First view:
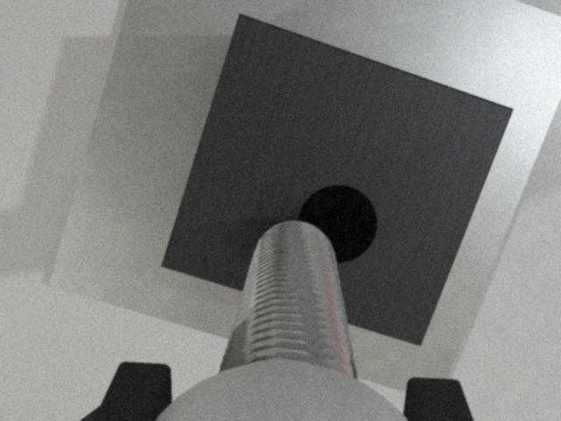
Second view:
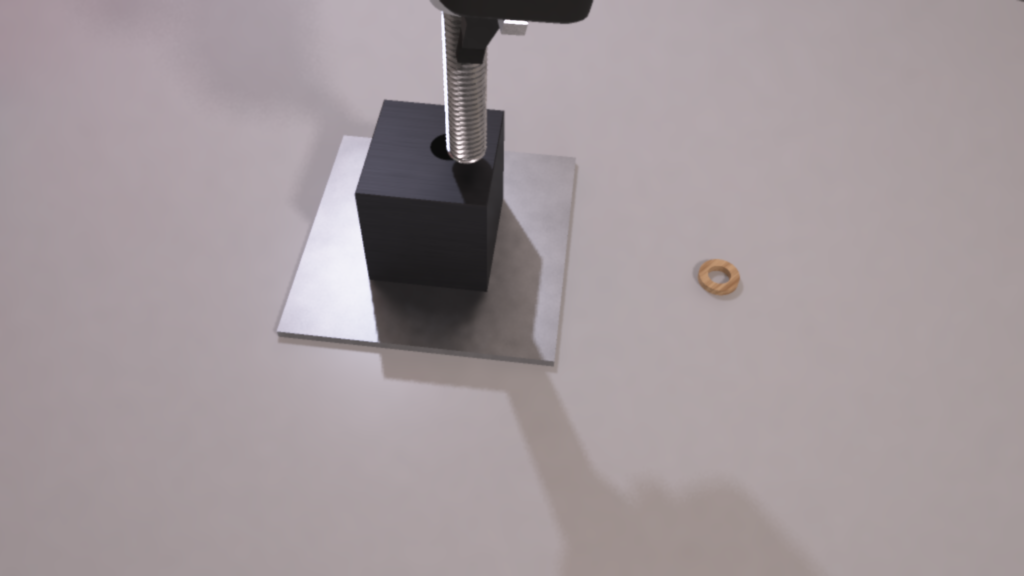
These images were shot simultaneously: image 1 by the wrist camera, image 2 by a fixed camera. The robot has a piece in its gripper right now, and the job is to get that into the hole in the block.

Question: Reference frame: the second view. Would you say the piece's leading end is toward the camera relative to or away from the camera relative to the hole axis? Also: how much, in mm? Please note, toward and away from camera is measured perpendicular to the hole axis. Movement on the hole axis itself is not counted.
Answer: Toward, 10.3 mm
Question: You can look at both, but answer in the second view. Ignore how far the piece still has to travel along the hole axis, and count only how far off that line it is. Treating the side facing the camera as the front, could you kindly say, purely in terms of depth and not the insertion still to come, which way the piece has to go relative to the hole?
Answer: Toward the back
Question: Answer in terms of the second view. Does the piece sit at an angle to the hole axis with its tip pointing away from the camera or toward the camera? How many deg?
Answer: Away, 4°
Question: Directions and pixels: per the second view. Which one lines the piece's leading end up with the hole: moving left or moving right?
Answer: Left
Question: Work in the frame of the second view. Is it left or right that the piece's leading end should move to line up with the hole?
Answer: Left
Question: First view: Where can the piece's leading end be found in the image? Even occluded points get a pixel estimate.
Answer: [294, 258]
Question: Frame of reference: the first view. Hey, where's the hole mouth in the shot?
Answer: [337, 224]
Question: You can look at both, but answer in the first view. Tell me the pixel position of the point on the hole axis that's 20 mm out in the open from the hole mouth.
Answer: [348, 243]
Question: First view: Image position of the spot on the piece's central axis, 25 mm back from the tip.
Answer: [292, 289]
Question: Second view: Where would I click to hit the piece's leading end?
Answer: [466, 149]
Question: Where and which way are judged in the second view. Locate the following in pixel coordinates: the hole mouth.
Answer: [450, 146]
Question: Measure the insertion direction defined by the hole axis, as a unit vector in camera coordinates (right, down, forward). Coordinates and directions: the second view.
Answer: [-0.02, 0.62, 0.79]
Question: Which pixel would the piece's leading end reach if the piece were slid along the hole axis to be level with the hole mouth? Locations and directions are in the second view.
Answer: [467, 160]
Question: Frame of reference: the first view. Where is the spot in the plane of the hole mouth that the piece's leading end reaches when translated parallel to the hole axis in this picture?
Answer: [292, 251]
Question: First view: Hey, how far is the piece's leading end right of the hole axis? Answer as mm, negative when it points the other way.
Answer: -11.4
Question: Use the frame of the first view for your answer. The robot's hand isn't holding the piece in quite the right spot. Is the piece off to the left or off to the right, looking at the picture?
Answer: It's off to the left.
